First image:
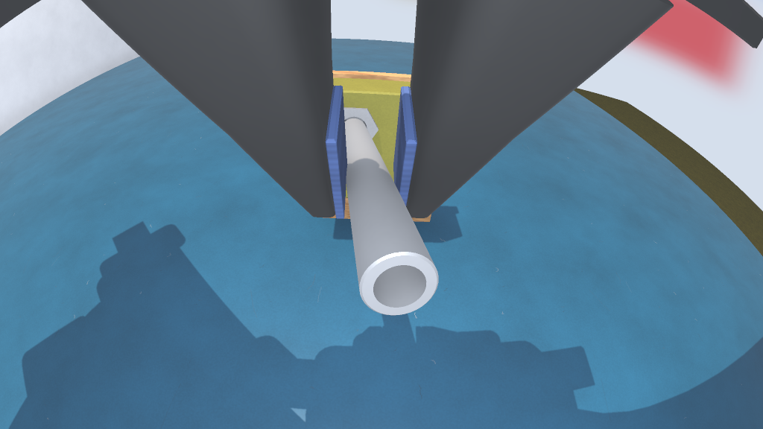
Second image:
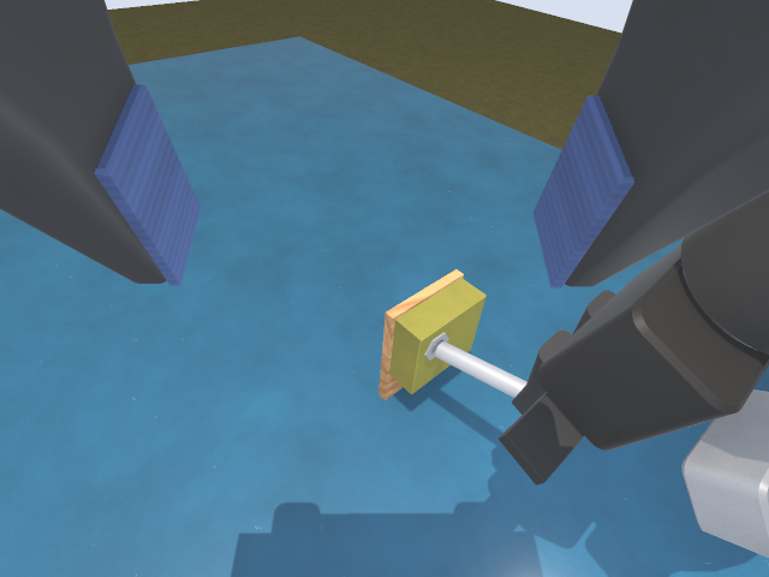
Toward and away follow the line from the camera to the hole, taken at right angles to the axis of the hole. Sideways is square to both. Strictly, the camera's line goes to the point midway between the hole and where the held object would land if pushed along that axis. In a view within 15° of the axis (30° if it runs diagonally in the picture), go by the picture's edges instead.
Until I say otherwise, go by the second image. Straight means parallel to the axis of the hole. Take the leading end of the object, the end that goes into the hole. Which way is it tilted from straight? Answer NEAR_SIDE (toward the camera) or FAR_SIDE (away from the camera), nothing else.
FAR_SIDE
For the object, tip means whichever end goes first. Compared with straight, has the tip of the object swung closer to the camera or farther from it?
farther
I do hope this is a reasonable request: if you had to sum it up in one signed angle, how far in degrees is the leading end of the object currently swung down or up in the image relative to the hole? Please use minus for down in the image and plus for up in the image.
-12°
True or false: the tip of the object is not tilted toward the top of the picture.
True
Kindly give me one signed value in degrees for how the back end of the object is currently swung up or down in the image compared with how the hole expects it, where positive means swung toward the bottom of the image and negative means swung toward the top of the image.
-12°
